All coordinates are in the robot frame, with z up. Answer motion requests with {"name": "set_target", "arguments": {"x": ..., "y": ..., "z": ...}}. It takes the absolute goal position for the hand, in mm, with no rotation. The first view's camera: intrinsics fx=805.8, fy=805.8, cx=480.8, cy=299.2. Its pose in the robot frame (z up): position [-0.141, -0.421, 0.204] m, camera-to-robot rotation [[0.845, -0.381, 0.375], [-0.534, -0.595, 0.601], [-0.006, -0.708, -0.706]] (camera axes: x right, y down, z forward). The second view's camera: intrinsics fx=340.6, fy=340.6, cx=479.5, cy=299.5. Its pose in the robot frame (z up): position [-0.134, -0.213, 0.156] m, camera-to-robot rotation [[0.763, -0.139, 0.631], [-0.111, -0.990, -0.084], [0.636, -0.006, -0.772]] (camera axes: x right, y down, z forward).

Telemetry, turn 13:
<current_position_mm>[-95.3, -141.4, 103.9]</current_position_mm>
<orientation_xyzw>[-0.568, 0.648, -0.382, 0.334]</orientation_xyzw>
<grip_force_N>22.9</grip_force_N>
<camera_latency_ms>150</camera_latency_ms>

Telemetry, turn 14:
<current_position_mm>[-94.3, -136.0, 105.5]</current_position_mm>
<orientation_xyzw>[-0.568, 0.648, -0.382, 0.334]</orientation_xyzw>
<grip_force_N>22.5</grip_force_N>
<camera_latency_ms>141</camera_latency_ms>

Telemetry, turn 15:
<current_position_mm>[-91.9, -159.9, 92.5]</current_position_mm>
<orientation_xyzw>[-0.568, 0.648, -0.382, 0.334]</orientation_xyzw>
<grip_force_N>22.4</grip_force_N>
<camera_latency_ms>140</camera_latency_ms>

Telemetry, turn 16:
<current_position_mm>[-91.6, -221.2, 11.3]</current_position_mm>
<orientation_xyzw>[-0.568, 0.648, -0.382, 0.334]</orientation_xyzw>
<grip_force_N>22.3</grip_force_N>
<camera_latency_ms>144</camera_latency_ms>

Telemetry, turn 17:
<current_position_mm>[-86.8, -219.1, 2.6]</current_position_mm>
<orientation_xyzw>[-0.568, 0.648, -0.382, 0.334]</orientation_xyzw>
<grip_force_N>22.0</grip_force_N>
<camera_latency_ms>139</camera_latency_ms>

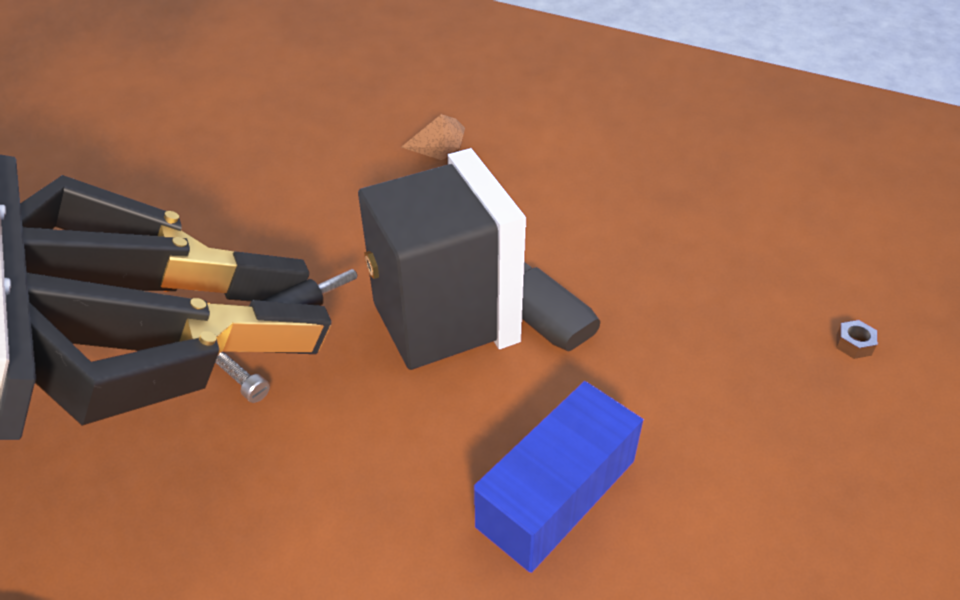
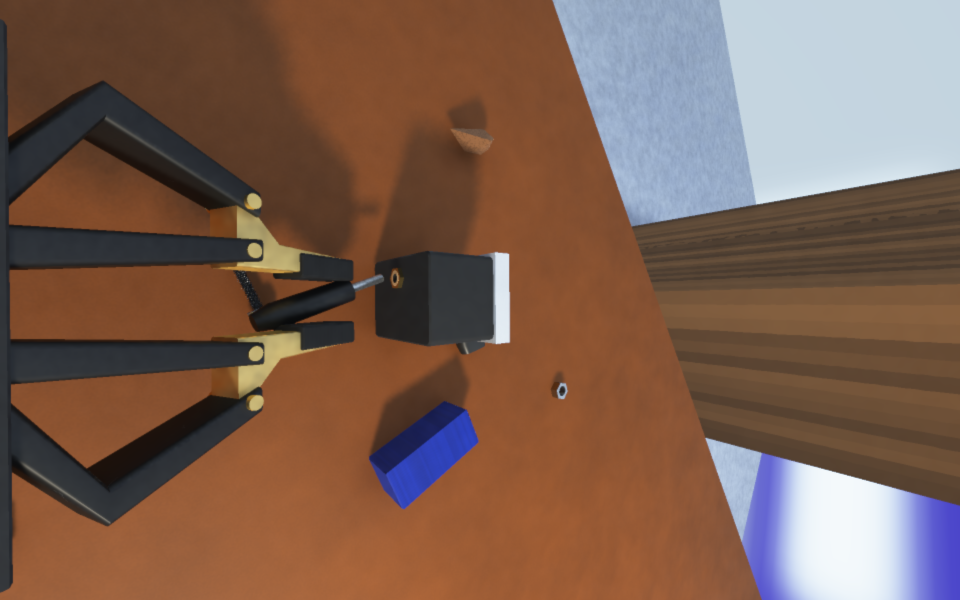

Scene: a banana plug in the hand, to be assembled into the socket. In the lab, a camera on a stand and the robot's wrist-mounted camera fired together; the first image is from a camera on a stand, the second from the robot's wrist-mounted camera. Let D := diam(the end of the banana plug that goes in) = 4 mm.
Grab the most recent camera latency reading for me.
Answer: 139 ms
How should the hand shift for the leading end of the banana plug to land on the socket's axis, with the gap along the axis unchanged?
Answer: {"name": "set_target", "arguments": {"x": -86.8, "y": -219.3, "z": 4.6}}
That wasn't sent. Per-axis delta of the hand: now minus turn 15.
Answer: [5.1, -59.2, -89.9]
